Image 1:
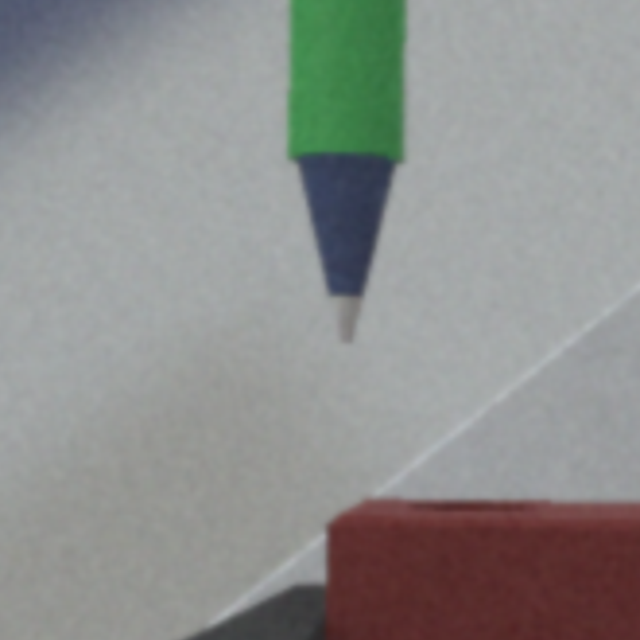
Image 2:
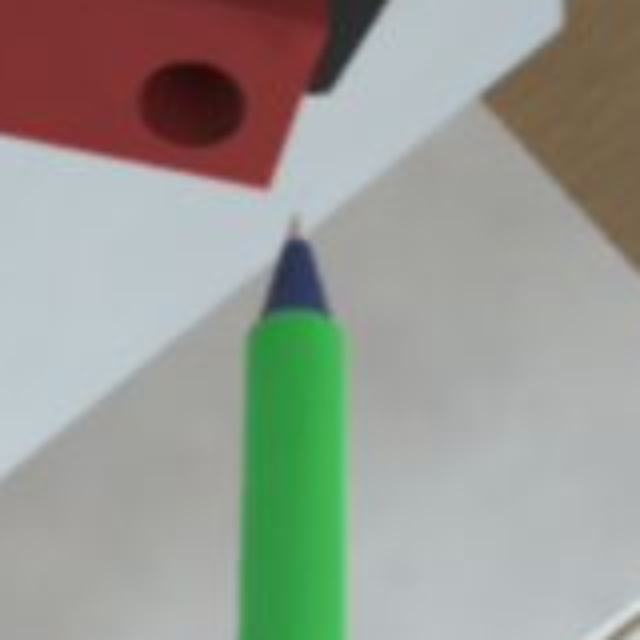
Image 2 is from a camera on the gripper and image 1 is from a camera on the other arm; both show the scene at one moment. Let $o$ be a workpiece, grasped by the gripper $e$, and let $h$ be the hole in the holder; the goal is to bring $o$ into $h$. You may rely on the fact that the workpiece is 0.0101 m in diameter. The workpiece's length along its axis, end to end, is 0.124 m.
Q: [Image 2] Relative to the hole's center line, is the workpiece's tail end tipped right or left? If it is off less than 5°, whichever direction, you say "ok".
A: ok
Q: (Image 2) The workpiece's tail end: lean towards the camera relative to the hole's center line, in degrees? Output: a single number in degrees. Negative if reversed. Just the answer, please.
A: 0
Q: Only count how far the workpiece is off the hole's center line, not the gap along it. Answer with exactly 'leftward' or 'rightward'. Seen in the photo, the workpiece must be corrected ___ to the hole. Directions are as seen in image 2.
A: leftward
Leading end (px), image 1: (345, 343)
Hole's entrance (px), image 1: (473, 506)
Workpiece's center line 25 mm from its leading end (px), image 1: (347, 50)
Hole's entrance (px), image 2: (192, 105)
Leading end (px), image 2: (297, 217)
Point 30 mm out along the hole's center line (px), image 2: (181, 340)
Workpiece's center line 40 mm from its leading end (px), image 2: (292, 556)
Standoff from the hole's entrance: 0.0141 m
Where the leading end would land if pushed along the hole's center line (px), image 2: (298, 111)
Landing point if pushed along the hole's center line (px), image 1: (344, 506)
